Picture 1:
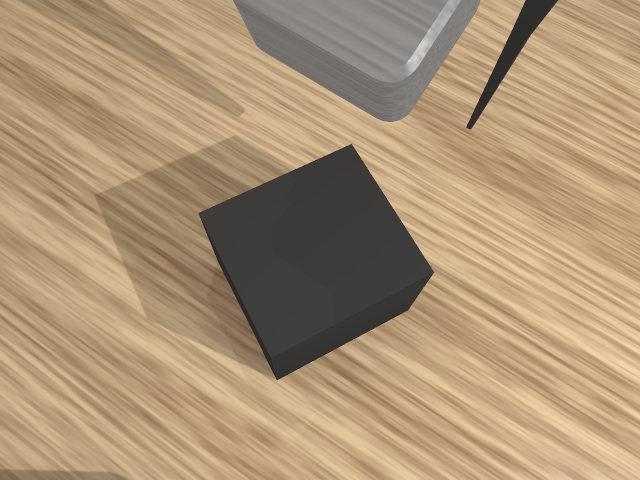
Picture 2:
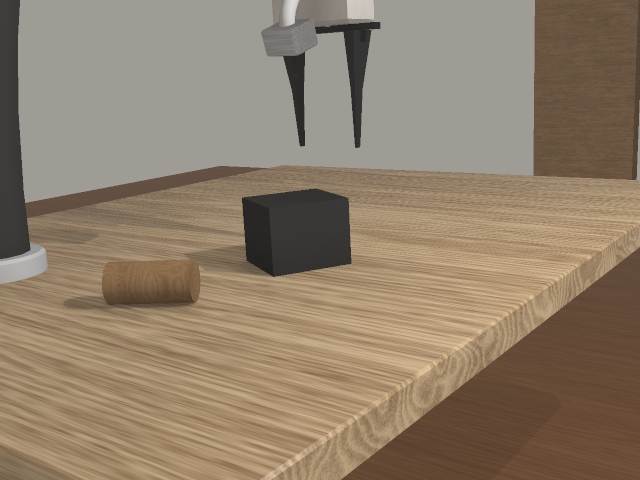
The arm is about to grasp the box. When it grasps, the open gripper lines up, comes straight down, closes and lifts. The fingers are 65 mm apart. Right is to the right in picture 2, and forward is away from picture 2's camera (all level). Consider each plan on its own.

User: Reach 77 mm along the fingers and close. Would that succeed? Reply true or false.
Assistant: false

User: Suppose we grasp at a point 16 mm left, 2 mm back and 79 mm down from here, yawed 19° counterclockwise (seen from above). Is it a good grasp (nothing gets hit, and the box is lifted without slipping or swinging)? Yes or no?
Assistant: No

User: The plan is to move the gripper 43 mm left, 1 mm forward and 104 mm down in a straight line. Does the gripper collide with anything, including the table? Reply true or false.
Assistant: true

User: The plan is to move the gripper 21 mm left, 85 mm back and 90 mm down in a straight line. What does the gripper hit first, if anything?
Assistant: The box
